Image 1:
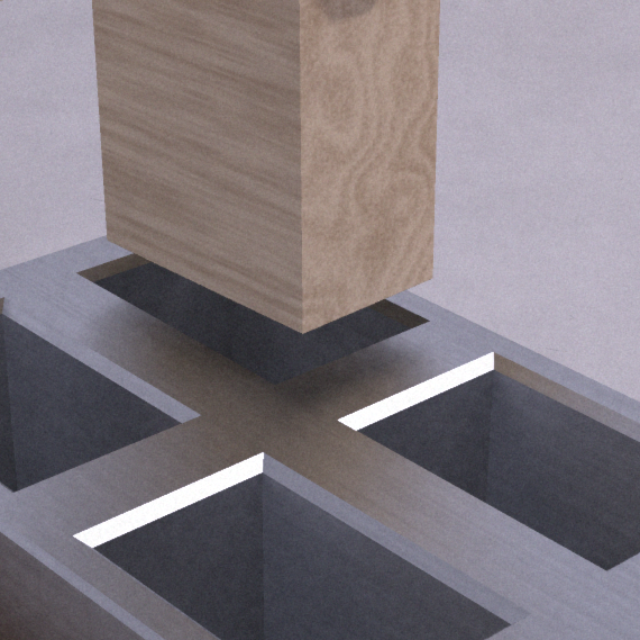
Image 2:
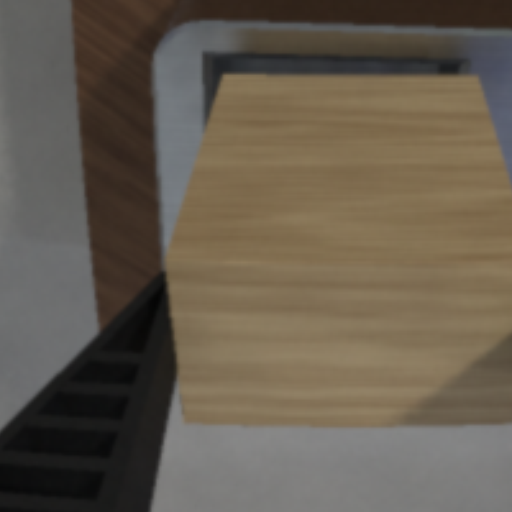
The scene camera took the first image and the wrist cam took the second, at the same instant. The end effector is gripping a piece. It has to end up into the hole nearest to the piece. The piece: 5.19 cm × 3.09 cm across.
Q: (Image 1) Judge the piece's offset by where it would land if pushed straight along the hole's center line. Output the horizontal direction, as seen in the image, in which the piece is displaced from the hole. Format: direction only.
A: right

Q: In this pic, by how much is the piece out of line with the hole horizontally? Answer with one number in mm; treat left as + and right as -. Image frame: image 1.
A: -3.2 mm

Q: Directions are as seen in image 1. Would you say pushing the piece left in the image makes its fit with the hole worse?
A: No

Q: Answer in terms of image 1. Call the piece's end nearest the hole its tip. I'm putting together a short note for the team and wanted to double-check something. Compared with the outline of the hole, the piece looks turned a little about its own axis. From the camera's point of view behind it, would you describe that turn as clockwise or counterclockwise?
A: Counterclockwise

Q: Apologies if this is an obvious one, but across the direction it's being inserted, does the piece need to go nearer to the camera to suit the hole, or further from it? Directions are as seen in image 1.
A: further

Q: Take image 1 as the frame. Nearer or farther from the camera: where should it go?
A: farther

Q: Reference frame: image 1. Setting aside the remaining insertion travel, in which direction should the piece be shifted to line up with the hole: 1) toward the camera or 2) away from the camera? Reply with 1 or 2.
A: 2
